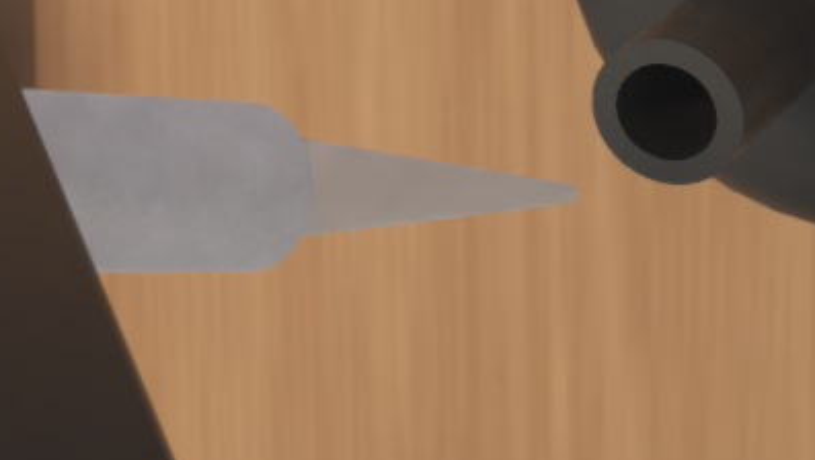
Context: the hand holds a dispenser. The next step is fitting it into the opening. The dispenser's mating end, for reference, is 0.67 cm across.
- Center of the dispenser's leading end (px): (569, 193)
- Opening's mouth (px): (665, 112)
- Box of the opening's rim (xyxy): [616, 63, 716, 160]
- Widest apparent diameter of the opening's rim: 107 px
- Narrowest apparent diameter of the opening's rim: 90 px
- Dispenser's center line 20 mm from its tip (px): (383, 189)
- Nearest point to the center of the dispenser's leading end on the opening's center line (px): (571, 192)
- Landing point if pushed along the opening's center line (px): (664, 113)
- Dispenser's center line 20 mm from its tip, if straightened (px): (443, 300)
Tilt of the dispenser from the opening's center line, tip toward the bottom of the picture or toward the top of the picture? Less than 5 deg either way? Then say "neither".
Down
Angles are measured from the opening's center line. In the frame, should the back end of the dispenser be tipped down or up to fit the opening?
down
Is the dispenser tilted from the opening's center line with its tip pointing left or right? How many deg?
16 deg right
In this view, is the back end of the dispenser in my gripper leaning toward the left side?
Yes
